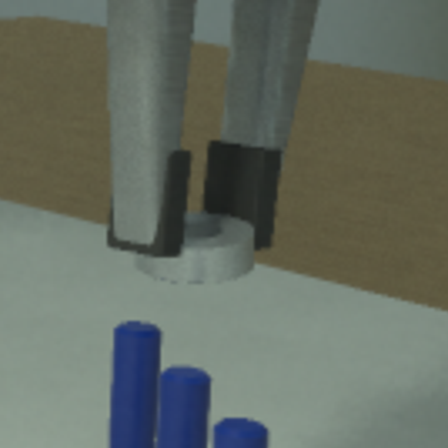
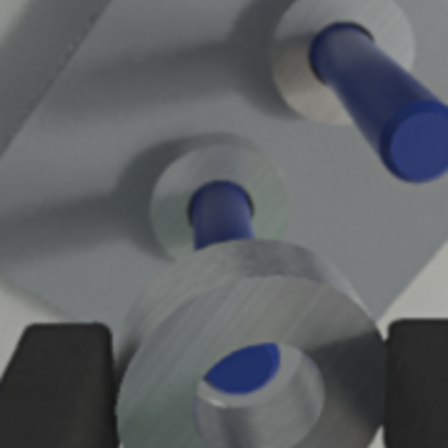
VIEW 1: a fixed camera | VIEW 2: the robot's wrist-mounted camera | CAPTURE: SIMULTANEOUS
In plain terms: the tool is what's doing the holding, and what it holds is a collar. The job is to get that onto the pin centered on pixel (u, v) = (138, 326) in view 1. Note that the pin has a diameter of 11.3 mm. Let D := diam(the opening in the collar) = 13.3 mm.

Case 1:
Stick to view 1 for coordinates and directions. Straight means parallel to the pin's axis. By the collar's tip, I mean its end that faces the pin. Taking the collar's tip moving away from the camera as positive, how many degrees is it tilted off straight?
6°
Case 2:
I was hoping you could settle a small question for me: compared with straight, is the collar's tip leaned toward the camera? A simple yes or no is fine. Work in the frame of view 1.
No
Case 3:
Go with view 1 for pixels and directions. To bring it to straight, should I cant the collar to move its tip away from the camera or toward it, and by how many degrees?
Tip toward the camera, 6°
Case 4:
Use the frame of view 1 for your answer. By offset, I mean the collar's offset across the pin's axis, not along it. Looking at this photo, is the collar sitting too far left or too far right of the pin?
It's sitting too far right.
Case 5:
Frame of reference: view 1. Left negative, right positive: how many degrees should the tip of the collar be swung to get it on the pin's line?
-3°
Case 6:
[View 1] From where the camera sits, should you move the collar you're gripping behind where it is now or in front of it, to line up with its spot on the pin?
Behind
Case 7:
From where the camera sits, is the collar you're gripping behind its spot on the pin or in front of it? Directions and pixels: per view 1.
In front
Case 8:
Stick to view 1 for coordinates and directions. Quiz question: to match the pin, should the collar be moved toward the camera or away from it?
Away from it
